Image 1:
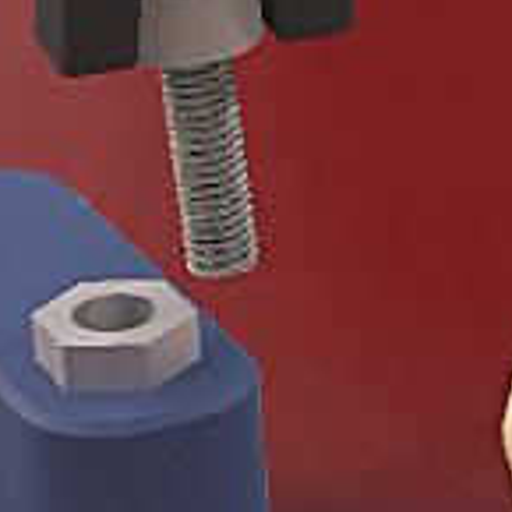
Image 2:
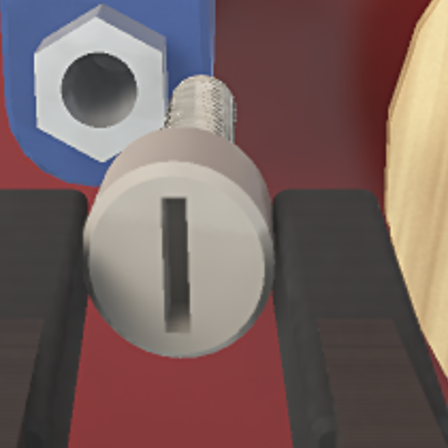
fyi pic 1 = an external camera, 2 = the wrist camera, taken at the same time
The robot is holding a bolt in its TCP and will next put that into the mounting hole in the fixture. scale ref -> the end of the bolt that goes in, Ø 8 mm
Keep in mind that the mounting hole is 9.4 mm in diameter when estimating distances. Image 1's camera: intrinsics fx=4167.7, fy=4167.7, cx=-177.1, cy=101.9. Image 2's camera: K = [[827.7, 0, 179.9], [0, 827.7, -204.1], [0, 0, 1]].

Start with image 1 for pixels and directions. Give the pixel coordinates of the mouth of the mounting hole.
[114, 312]

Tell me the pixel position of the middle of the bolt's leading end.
[223, 264]

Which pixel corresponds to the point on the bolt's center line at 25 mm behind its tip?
[193, 48]

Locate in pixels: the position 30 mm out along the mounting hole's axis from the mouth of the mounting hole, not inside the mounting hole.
[89, 55]

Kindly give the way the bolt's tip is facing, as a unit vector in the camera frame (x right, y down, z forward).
[0.16, 0.93, 0.33]

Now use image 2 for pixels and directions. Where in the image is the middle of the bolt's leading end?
[202, 107]

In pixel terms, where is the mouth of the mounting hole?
[99, 90]

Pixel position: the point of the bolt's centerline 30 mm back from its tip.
[179, 240]

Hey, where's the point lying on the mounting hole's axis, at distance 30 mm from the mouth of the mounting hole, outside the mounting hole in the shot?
[45, 231]

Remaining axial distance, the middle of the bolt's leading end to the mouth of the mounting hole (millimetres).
3.0 mm

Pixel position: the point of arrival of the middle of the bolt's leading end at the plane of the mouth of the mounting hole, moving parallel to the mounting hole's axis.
[203, 96]

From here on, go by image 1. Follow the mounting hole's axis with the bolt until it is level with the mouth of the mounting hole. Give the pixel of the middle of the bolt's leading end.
[225, 289]

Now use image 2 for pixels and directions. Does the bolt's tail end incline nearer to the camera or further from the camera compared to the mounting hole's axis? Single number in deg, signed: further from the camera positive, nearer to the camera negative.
-3

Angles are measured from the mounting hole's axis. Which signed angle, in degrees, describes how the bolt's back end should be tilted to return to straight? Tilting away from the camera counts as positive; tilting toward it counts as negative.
+3°

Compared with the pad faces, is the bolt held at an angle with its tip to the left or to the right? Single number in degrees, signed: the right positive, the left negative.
5

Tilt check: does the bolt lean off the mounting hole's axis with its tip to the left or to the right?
right

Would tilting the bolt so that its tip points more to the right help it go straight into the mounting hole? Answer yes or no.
no

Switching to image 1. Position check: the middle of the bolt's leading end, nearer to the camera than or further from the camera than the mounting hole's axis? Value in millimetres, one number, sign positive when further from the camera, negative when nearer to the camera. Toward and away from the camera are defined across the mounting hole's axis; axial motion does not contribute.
3.6

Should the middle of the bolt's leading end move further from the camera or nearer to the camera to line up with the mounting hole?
nearer

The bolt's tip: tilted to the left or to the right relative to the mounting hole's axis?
right

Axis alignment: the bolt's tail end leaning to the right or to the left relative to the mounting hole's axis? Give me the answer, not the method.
left
